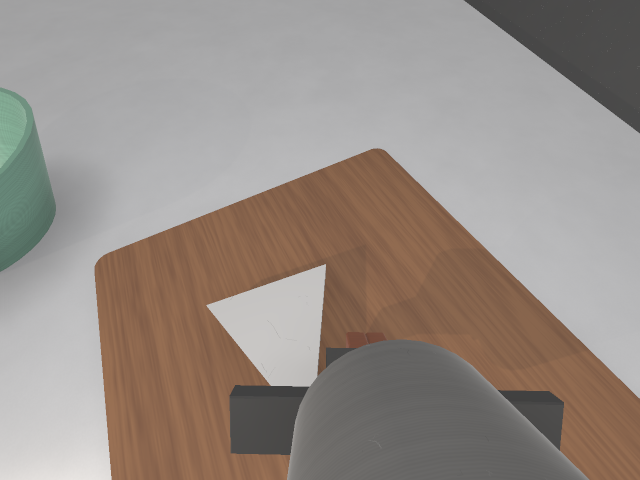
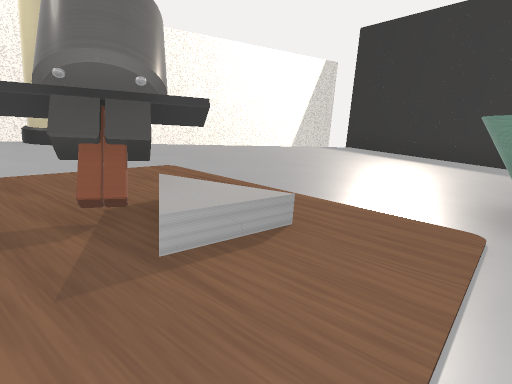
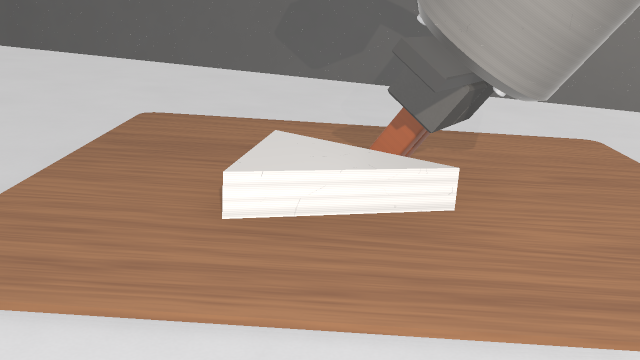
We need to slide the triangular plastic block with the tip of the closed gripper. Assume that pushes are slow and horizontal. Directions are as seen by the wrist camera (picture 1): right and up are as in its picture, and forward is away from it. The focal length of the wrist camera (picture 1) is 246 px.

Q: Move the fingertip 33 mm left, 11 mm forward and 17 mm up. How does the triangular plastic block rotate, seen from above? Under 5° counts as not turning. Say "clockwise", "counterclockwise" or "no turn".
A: counterclockwise
